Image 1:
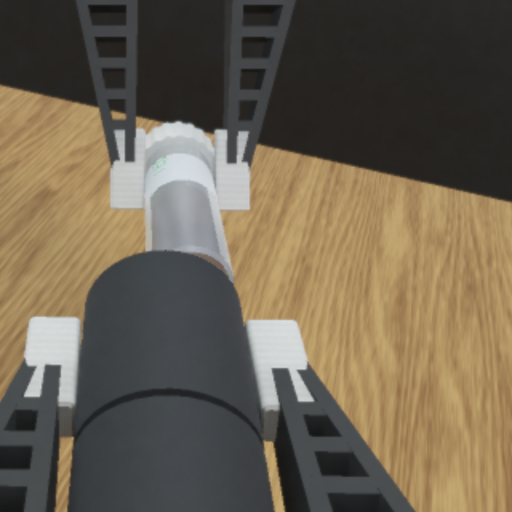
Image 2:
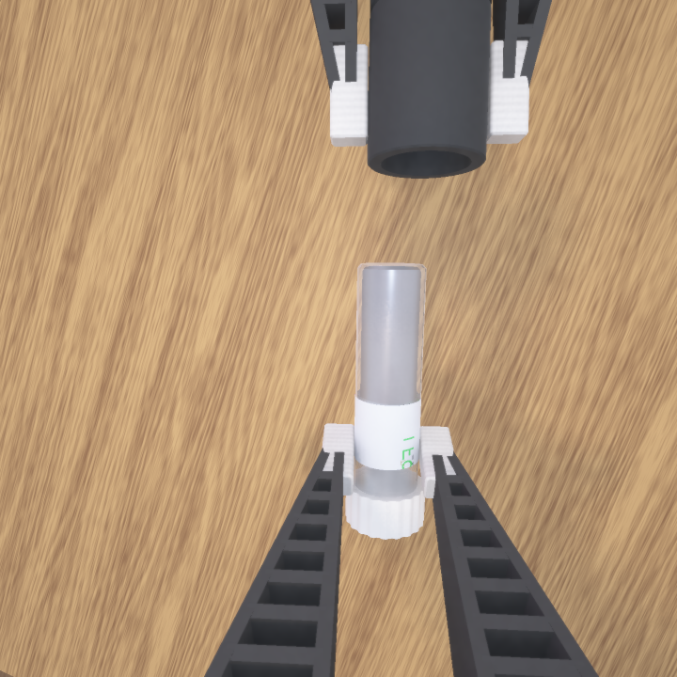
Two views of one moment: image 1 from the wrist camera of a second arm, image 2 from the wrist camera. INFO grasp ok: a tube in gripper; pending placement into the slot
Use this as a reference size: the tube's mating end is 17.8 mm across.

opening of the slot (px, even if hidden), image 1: (162, 312)
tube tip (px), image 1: (190, 287)
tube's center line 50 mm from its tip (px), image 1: (179, 189)
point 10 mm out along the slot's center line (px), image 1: (160, 278)
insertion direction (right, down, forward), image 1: [-0.06, 0.51, -0.86]
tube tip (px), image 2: (391, 264)
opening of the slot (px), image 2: (425, 164)
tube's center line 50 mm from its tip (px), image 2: (386, 446)
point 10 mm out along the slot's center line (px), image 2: (424, 208)
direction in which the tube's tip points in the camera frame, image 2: [0.01, -0.98, -0.19]
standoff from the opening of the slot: 22 mm
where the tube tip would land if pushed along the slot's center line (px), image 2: (393, 176)
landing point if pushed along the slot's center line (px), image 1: (197, 361)
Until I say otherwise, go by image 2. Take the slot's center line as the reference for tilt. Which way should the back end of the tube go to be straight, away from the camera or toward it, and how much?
Toward the camera, 7 degrees.
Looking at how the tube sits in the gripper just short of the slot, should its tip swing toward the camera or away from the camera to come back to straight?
Its tip should swing 7° away from the camera.
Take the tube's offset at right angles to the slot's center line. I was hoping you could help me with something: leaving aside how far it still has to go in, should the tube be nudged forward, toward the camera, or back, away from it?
forward
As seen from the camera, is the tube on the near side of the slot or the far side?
far
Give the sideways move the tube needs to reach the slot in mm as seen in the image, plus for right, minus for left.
+8 mm
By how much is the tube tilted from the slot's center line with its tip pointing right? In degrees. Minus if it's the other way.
1
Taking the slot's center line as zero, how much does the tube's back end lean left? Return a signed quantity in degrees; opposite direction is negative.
1
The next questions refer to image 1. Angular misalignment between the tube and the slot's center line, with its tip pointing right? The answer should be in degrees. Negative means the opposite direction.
1
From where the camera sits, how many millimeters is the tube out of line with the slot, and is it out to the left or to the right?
6 mm, to the right
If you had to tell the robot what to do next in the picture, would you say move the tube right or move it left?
I'd say move it left.
